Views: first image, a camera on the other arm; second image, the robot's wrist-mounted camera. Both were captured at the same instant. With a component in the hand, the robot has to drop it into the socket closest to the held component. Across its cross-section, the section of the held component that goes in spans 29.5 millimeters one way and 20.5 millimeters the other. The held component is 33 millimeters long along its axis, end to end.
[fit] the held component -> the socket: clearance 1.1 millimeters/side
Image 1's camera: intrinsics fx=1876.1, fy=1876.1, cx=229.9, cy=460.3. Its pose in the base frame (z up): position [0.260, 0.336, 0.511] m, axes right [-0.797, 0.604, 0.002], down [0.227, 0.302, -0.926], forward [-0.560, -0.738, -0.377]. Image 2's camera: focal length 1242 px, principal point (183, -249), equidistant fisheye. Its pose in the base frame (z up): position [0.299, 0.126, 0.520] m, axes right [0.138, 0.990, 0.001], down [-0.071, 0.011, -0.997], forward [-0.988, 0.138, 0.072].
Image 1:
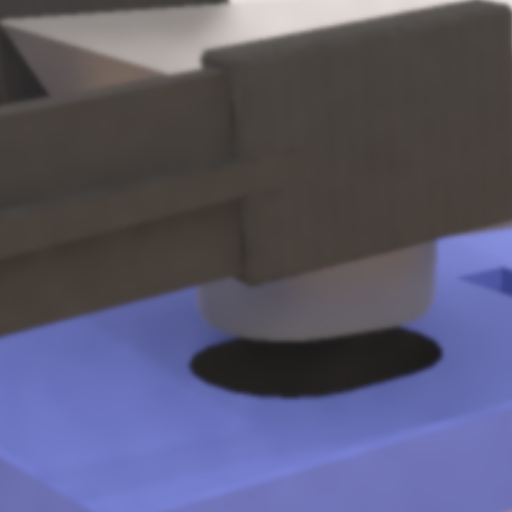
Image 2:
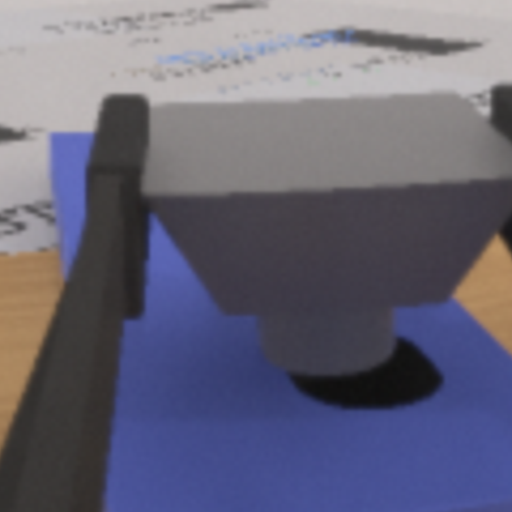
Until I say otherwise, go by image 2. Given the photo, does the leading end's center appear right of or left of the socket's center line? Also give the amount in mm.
Left, 6 mm
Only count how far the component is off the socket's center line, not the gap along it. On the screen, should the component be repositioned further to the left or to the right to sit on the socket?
It should be repositioned further to the right.
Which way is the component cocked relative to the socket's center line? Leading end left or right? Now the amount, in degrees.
Right, 2°
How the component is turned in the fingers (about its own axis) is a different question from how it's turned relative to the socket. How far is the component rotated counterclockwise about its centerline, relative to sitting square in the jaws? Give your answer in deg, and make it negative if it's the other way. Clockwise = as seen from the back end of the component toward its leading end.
0
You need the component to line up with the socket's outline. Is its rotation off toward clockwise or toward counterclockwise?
It's off toward clockwise.
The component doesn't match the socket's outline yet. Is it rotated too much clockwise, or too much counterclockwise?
It's rotated too much clockwise.
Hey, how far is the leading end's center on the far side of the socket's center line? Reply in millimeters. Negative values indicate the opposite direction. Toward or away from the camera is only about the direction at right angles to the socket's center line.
2
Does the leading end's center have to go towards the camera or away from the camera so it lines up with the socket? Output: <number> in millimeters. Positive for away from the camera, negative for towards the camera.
-2
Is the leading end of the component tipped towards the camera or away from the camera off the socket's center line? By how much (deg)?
0°
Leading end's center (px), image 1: (316, 311)
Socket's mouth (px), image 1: (317, 357)
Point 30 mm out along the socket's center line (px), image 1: (322, 100)
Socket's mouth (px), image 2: (359, 366)
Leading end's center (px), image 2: (324, 339)
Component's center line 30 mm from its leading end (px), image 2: (323, 155)
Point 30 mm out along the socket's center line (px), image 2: (365, 183)
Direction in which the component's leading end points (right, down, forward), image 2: [0.03, 1.00, -0.08]
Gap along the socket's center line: 4 mm
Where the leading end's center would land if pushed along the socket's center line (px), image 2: (323, 360)
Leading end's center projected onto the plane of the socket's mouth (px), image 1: (316, 340)
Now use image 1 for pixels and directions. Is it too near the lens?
No
